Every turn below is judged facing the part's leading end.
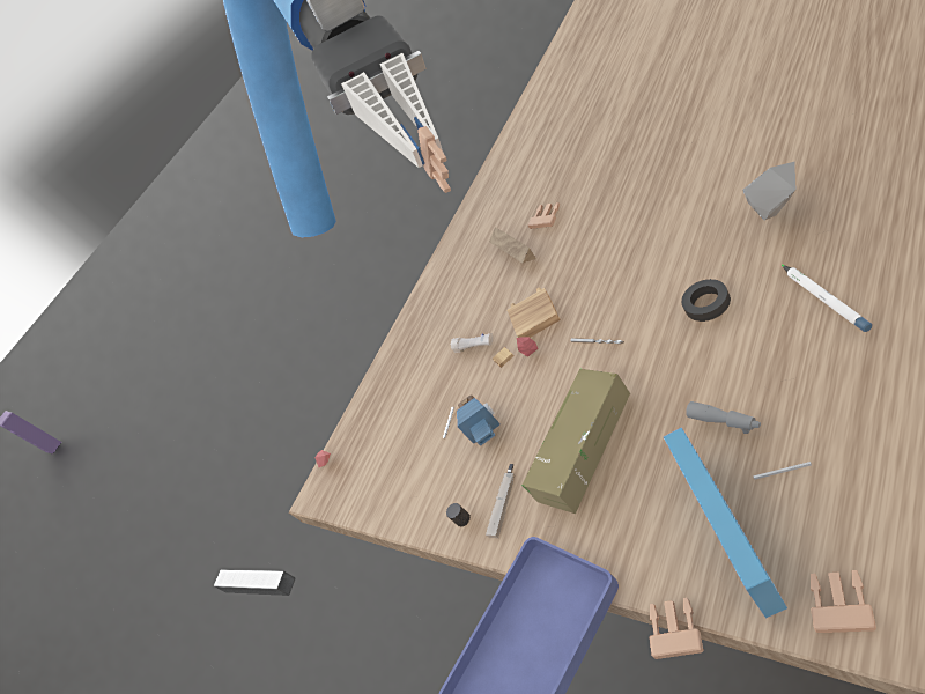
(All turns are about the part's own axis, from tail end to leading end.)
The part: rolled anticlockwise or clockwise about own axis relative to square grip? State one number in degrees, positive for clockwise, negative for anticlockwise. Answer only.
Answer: 9.8
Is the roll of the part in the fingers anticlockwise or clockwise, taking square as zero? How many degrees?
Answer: 9.8° clockwise
